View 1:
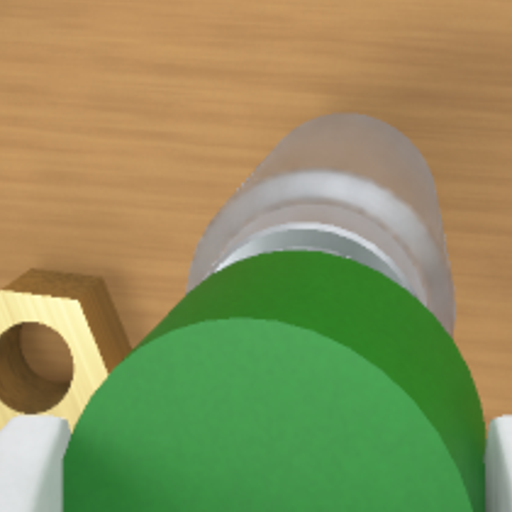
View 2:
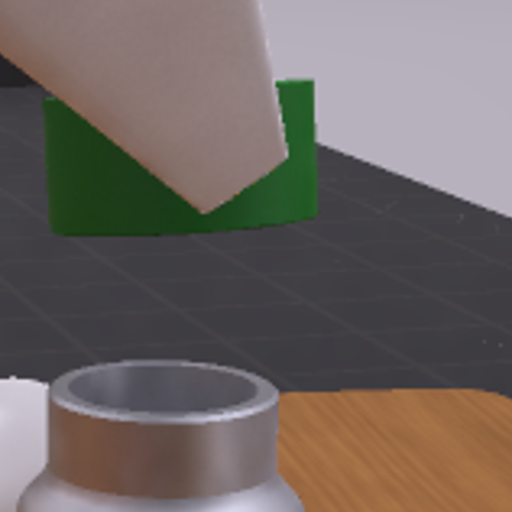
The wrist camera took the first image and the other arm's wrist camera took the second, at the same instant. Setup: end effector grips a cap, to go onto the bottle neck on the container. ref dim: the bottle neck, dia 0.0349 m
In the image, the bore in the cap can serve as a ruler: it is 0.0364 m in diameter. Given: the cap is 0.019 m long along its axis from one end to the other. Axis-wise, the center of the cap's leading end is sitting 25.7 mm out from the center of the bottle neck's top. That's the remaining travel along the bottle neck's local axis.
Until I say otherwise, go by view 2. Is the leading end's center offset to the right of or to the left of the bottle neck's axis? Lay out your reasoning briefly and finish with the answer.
Leading end at (182, 223), bottle neck at (162, 387)
Gap along the axis ≈ 25.7 mm
Pushed straight on, it lands at (178, 392)
Its miss has a component of 16.0 px to the right
Scale that way ≈ 6.7 px/mm
Offset = 16.0 / 6.7 = 2.4 mm
Answer: right
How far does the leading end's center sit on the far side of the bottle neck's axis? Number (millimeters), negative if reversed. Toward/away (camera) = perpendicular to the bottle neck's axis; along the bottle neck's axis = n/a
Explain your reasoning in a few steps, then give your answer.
View 2: leading end at (182, 223), bottle neck at (162, 387)
View 1: leading end at (307, 428), bottle neck at (305, 351)
Let g be the gap along the axis, d the offset away from view 2's camera, and s the offset to the right in view 2
s ≈ 2.4 mm
In view 2 it looks 24.2 mm out along the axis: 0.97 g + 0.26 d = 24.2
In view 1 it looks 2.4 mm across the axis (right is positive): -1.0 d - 0.02 s = 2.4
Solving: g = 25.6 mm, d = -2.4 mm
Answer: -2.4
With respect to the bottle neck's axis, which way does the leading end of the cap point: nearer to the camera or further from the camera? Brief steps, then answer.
If it were straight, the cap would be seen about 79° from end-on
It's seen about 85° from end-on
Its tail end leans 85 - 79 = 6° further from the camera, so its leading end points nearer to the camera
Answer: nearer
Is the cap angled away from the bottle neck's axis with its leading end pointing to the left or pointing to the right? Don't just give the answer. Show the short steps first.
Leading end at (182, 223)
10 mm back along its center line: (179, 155)
If it were straight, that would be at (184, 155)
The difference has a component of 5.0 px to the left
At about 6.92 px/mm, that's 5.0 / 6.92 = 0.7 mm
Its tail end leans asin(0.7 / 10) = 4° that way, so its leading end points to the right
Answer: right
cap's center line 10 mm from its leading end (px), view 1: (284, 481)
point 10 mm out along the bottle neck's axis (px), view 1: (297, 382)
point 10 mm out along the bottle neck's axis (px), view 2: (164, 323)
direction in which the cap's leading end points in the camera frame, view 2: [0.07, 0.98, 0.17]
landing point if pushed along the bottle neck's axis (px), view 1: (327, 339)
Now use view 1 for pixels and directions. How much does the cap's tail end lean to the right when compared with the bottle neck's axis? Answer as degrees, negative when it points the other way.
-6
